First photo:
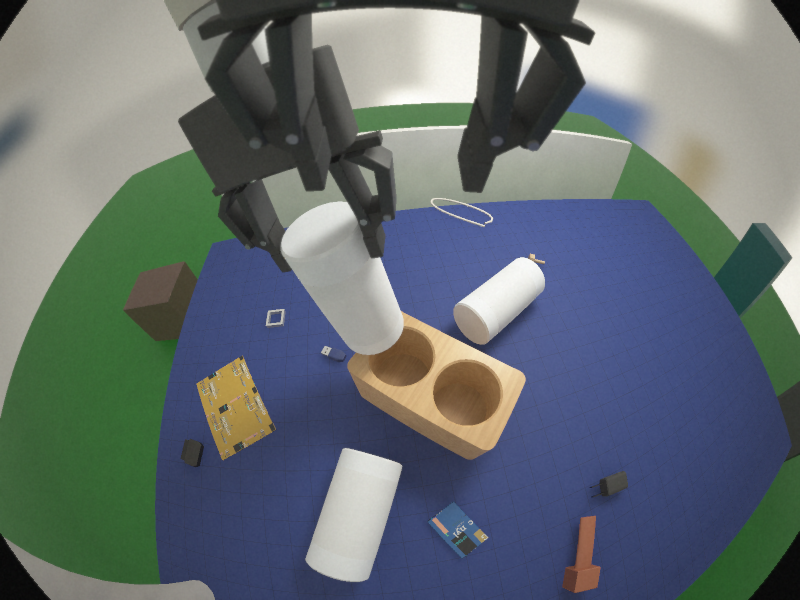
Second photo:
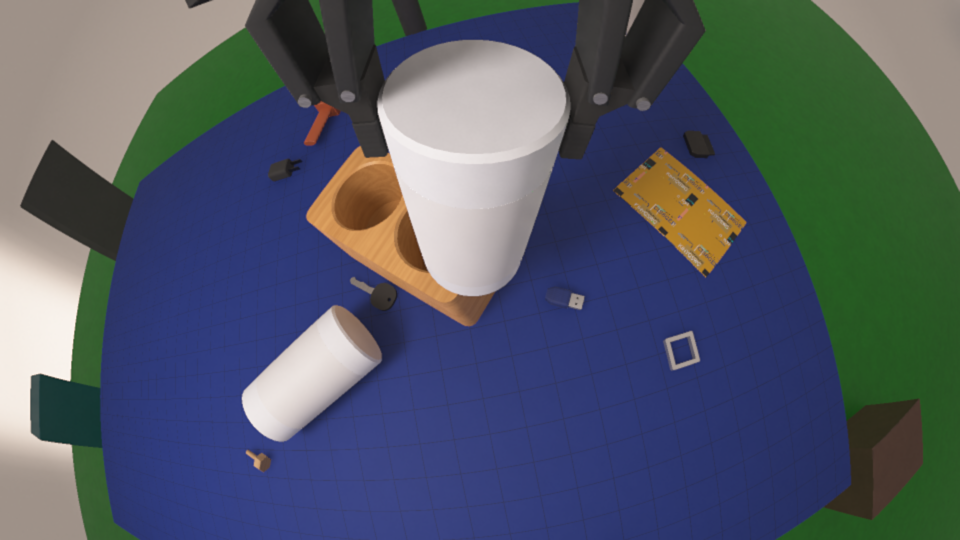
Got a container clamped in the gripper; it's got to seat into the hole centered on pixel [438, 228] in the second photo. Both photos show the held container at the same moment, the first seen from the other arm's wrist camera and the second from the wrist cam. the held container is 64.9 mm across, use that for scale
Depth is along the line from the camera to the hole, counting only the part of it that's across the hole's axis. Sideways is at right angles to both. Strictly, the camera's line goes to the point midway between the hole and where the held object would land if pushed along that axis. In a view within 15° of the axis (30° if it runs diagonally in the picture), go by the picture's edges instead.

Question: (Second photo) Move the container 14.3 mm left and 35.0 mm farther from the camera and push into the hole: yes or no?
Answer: No. Tilt the container's upper end 9.4 degrees left and 4.8 degrees farther from the camera, pivoting on its bottom. Then make that move, and guide it straight in.
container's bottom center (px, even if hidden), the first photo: [373, 327]
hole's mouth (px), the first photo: [400, 355]
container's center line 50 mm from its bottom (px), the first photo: [357, 298]
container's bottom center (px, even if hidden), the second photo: [472, 249]
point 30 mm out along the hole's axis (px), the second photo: [425, 207]
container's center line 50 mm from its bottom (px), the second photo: [472, 211]
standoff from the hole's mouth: 12.5 mm
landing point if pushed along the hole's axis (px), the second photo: [475, 256]
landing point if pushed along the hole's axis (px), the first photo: [374, 333]

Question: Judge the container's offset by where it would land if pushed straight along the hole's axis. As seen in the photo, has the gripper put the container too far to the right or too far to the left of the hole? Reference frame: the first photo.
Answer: It has put it too far to the left.

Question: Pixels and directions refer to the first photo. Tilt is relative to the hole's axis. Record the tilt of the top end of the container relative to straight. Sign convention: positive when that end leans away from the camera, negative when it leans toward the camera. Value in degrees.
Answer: 2.2°

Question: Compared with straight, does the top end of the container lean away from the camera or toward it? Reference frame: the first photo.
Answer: away
